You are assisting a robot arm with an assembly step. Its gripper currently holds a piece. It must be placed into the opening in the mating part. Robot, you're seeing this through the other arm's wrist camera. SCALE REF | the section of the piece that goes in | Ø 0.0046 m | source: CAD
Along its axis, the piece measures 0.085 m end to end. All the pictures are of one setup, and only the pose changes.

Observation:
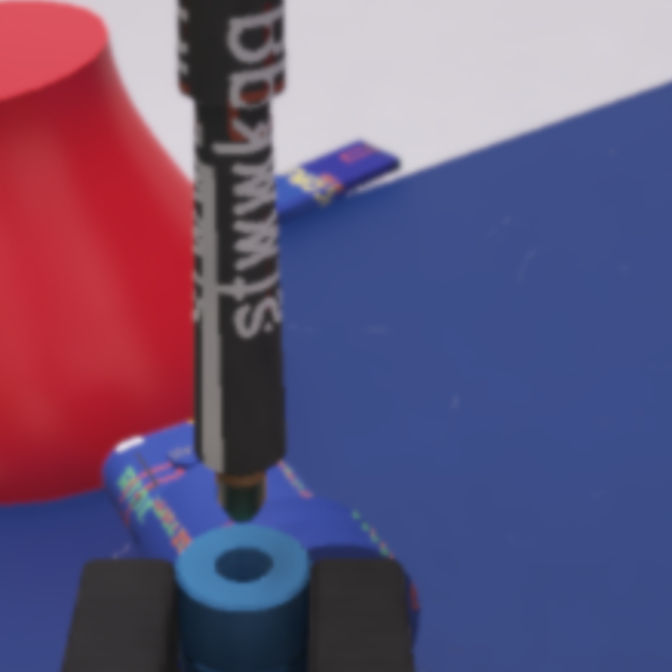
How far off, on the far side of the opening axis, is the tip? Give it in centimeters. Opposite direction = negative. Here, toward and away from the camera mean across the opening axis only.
0.00

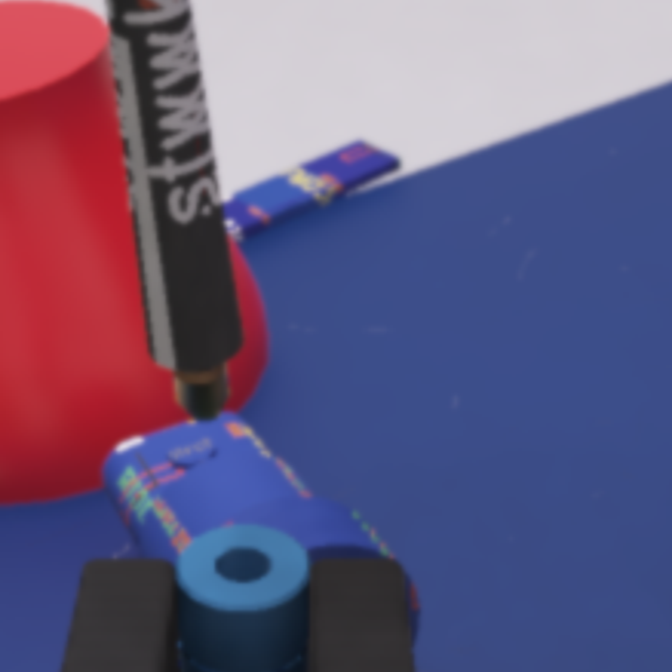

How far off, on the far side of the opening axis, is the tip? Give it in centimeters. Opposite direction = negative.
0.07

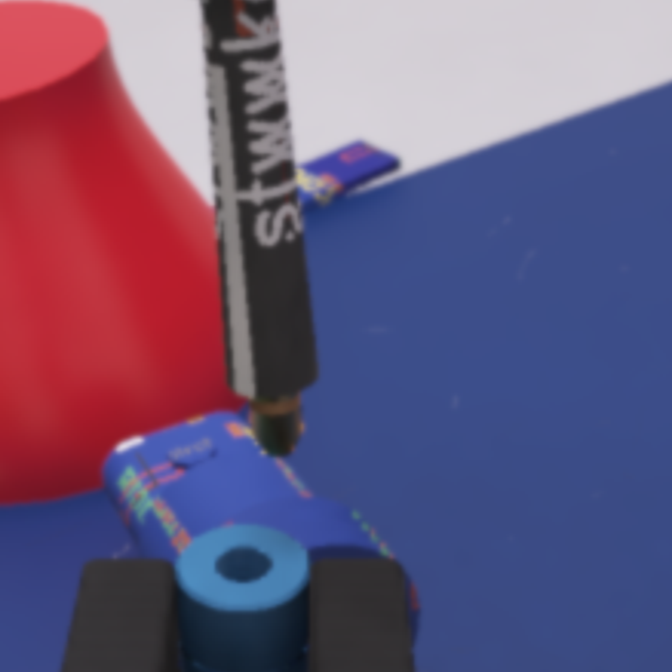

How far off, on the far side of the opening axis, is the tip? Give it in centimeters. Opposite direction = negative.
0.22

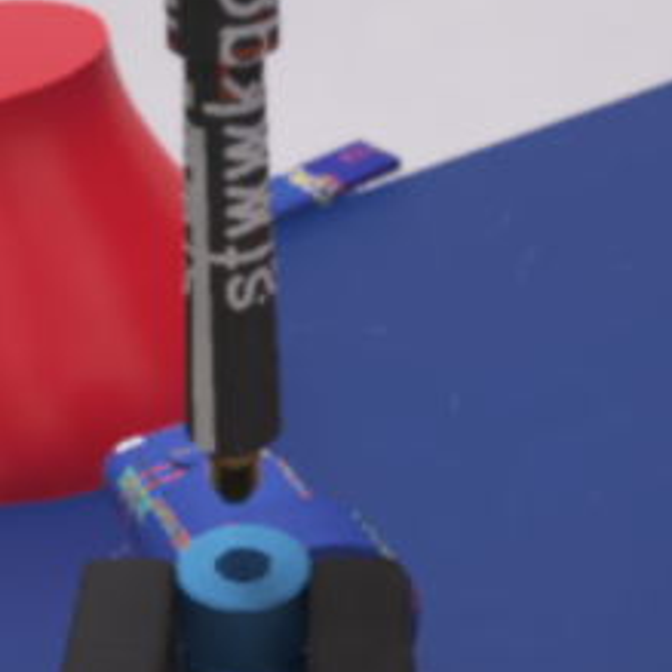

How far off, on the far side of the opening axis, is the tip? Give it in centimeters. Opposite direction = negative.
-0.34

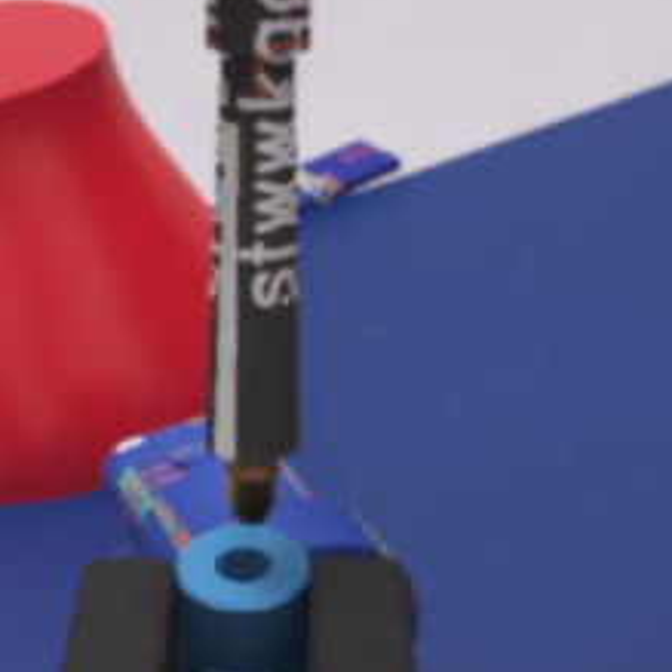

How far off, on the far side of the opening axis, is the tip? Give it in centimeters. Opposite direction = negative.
-0.33

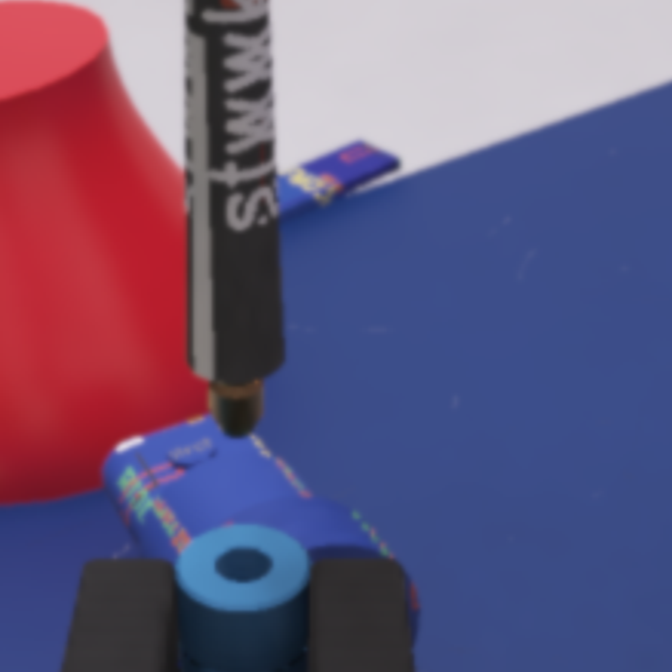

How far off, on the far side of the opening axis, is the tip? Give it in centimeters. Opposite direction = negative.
-0.25

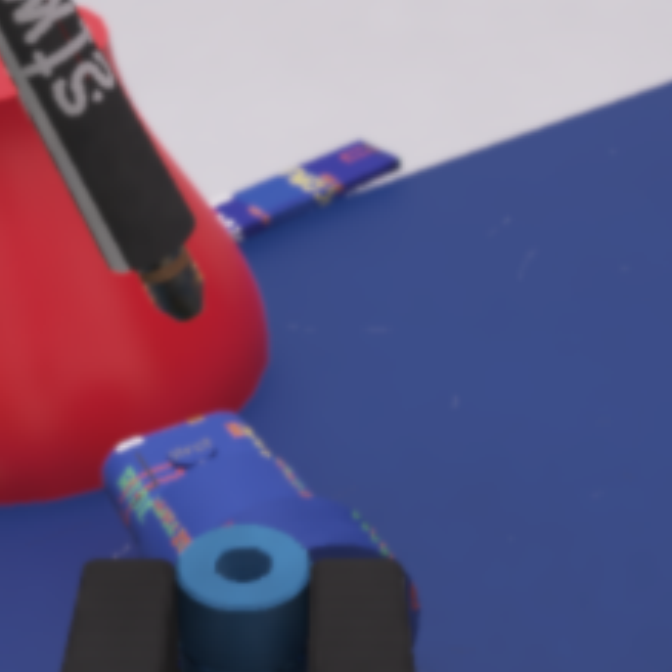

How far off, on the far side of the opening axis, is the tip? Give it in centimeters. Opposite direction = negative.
0.18

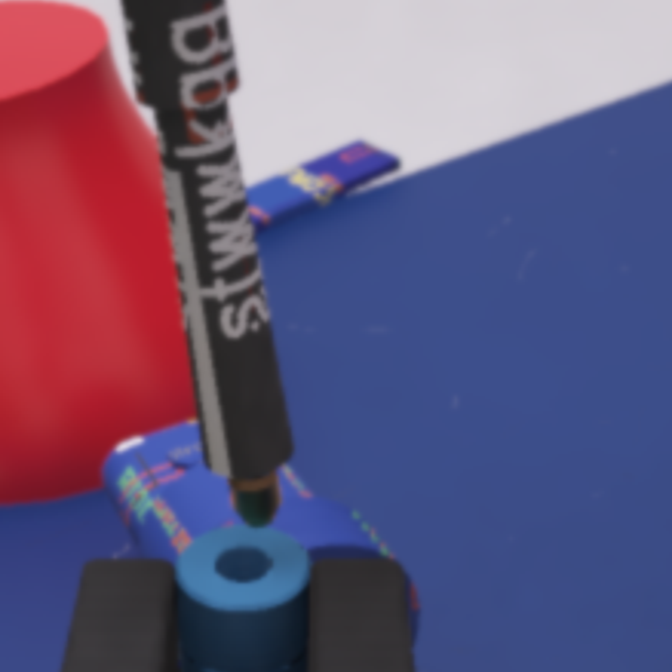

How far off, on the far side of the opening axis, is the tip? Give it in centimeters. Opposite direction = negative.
0.05
